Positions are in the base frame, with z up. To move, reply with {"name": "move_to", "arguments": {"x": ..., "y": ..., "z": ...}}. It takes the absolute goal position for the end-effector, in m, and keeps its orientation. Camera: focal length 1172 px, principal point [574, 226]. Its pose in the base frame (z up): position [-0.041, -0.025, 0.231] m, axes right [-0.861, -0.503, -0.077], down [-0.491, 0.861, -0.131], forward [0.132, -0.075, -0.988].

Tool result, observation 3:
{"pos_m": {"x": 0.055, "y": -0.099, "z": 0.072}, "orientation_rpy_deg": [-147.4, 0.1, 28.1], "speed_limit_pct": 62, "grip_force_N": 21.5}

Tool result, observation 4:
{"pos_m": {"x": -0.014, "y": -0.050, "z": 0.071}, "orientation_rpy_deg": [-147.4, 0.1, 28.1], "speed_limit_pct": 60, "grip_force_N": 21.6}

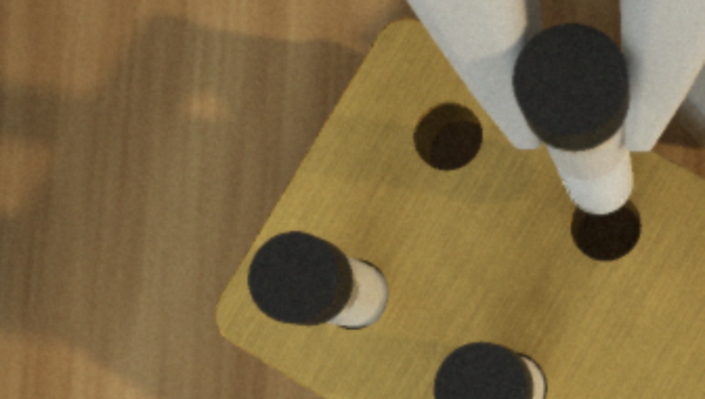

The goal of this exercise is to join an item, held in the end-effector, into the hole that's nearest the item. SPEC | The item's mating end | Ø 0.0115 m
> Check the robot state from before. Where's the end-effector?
{"x": -0.014, "y": -0.050, "z": 0.071}
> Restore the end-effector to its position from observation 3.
{"name": "move_to", "arguments": {"x": 0.055, "y": -0.099, "z": 0.072}}
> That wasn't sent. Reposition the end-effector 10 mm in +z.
{"name": "move_to", "arguments": {"x": -0.014, "y": -0.050, "z": 0.081}}
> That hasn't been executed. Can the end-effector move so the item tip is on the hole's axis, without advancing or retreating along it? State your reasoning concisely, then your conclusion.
Now at {"x": -0.014, "y": -0.050, "z": 0.071}
Move by {"x": -0.004, "y": 0.005, "z": 0.000}
x: -0.014 - 0.004 = -0.018
y: -0.050 + 0.005 = -0.045
z: 0.071 + 0.000 = 0.071
Final answer: {"name": "move_to", "arguments": {"x": -0.018, "y": -0.045, "z": 0.071}}
